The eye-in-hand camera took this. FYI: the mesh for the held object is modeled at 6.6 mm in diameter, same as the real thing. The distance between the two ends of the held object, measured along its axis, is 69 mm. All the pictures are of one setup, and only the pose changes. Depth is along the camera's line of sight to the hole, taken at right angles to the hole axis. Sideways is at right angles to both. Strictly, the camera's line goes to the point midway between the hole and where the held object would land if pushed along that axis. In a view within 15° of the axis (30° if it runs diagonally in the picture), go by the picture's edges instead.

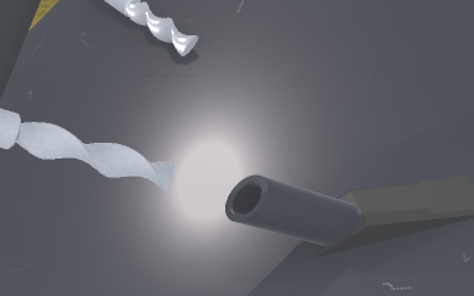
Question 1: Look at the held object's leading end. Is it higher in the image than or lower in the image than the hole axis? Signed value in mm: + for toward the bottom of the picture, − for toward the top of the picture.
0.0
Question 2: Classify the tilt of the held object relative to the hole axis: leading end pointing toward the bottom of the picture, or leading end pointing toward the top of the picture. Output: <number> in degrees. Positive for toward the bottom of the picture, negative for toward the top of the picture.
0
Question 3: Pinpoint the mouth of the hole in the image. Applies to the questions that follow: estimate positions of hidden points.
[245, 198]
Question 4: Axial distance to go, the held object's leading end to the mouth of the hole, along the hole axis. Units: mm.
22.0 mm

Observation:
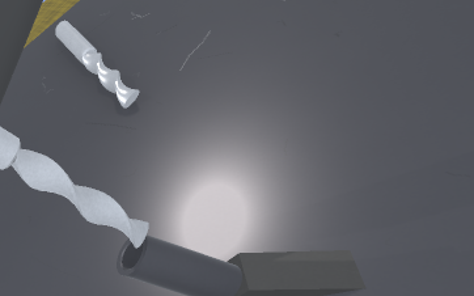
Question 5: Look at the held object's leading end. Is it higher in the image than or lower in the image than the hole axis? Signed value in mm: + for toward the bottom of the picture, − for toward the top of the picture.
-4.7
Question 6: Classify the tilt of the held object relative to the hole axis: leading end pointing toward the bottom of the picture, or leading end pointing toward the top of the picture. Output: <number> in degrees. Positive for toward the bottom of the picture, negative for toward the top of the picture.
10
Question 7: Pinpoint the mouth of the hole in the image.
[131, 254]
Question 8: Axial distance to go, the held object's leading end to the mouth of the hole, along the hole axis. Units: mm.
1.1 mm

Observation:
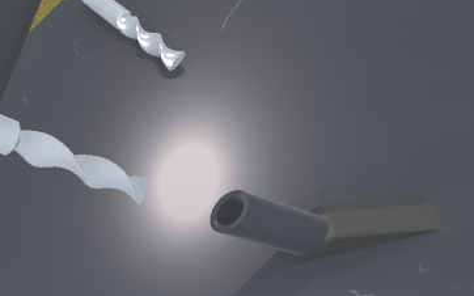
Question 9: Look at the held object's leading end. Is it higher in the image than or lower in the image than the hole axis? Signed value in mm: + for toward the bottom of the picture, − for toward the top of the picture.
1.1
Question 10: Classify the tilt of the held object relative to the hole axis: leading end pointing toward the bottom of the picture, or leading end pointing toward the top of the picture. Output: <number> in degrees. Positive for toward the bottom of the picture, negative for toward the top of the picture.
4
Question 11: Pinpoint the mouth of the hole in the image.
[228, 211]
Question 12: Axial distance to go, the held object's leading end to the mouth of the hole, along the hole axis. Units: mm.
26.3 mm

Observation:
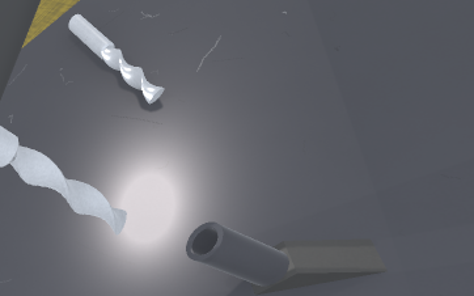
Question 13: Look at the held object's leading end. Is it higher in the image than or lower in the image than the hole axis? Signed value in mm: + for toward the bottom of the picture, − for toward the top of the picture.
3.3
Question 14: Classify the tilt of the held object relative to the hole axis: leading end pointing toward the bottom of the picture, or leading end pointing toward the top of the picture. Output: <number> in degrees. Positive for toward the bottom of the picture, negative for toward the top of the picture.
7
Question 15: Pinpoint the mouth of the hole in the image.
[203, 241]
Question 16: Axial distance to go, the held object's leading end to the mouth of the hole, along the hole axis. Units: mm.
28.0 mm

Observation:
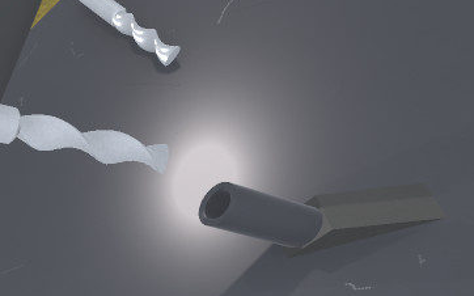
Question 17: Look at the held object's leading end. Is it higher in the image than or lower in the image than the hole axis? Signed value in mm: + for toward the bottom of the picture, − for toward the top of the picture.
-6.0
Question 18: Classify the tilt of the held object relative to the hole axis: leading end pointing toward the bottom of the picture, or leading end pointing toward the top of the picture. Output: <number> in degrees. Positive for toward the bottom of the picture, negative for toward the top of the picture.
-3
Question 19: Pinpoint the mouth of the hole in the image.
[216, 204]
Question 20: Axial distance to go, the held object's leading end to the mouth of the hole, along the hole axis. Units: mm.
21.6 mm
